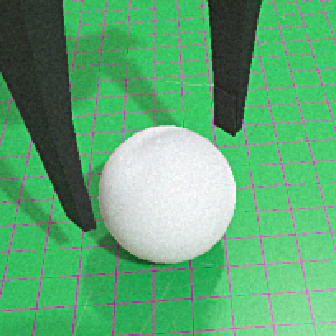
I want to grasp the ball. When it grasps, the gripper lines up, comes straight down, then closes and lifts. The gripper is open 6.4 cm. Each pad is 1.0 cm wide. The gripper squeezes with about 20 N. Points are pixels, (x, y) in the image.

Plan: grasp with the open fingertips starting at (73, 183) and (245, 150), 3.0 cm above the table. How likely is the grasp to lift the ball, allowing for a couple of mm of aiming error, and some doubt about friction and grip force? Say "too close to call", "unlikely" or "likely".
likely
